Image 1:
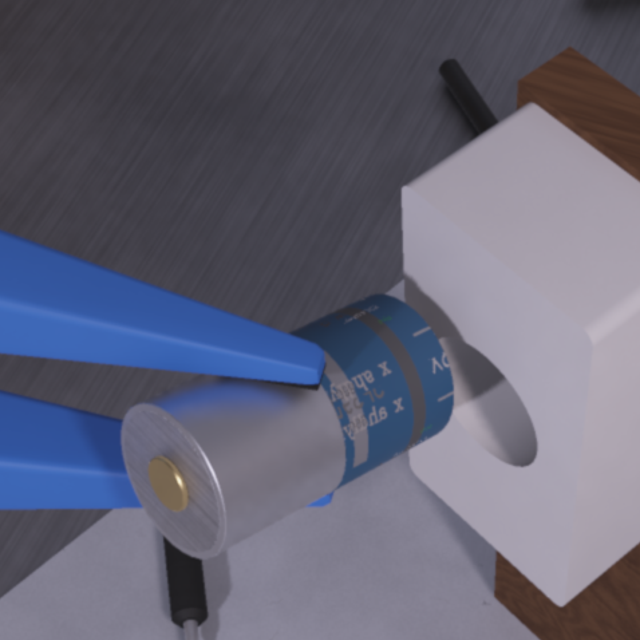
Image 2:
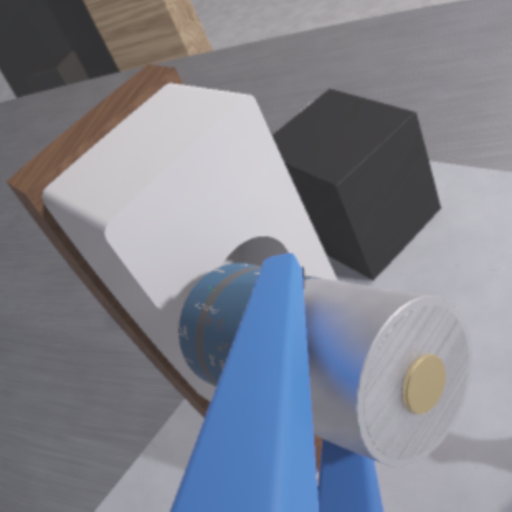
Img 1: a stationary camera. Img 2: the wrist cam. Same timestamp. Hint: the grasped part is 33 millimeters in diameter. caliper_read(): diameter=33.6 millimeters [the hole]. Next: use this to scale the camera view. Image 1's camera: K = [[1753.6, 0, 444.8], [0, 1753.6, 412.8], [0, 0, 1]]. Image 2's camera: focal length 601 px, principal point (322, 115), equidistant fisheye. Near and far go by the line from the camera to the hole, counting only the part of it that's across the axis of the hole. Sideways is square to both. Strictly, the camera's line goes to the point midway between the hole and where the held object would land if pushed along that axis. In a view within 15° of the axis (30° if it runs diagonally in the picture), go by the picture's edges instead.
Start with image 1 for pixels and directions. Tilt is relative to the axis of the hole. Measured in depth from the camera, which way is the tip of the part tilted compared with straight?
Away from the camera
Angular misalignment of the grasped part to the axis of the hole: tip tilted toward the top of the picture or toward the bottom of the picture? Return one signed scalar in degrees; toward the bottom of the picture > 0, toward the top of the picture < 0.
7
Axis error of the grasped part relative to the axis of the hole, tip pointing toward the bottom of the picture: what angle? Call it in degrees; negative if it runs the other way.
7
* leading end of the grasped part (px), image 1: (401, 365)
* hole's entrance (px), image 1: (483, 402)
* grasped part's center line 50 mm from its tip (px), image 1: (215, 459)
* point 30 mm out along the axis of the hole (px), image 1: (378, 481)
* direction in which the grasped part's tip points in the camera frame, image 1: [0.71, -0.38, 0.59]
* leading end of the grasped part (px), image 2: (234, 325)
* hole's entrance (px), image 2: (253, 291)
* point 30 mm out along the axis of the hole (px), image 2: (335, 327)
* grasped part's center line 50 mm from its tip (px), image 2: (378, 371)
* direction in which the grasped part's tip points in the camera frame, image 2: [-0.66, 0.08, 0.74]
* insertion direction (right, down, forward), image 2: [-0.77, -0.12, 0.63]
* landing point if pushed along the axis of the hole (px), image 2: (208, 311)
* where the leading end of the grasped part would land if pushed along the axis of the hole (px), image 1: (437, 339)
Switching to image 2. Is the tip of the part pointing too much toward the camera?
No
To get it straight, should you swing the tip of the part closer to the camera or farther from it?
closer
